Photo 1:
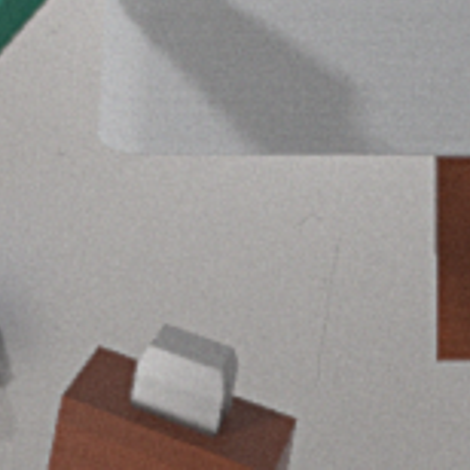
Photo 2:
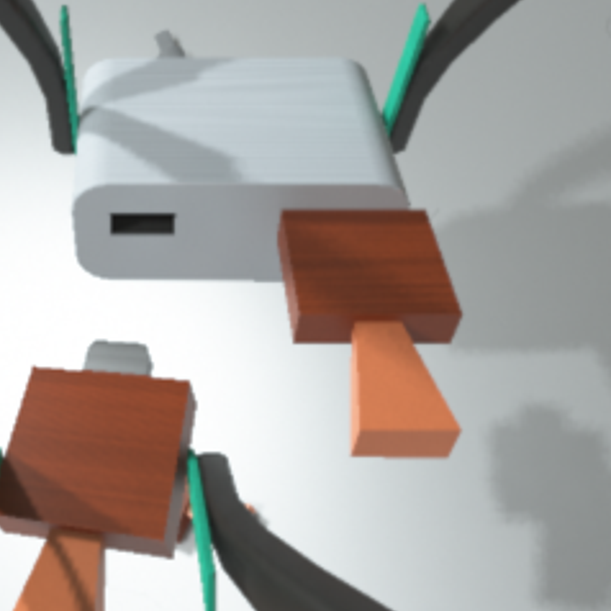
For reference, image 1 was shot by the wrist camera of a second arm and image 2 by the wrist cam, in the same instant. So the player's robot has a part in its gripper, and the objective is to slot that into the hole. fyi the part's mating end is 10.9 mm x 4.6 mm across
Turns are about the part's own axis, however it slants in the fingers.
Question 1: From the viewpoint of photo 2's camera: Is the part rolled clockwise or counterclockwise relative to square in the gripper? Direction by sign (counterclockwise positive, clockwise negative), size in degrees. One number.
+11
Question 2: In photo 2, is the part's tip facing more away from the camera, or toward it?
away
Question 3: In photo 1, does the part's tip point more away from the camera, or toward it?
toward
